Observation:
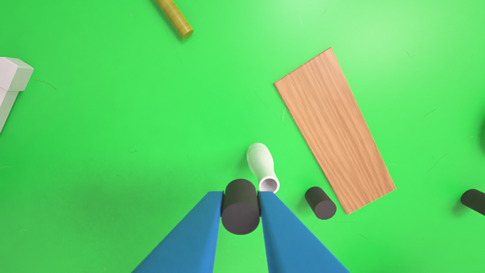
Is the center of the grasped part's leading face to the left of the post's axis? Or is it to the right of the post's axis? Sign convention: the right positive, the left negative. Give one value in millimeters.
-16.6

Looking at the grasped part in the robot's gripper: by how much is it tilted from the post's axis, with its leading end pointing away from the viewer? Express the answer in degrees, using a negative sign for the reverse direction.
-2

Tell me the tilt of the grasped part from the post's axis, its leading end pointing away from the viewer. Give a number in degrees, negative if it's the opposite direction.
-2

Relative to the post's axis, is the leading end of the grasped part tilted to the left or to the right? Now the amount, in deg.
Right, 3°
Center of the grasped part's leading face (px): (240, 192)
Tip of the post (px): (269, 186)
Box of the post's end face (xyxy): [258, 176, 279, 195]
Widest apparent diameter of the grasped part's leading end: 31 px
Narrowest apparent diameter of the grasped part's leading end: 27 px
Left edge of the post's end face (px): (259, 188)
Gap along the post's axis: 0.6 mm
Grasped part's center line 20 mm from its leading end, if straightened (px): (242, 214)
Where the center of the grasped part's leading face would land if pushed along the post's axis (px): (240, 191)
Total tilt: 3°
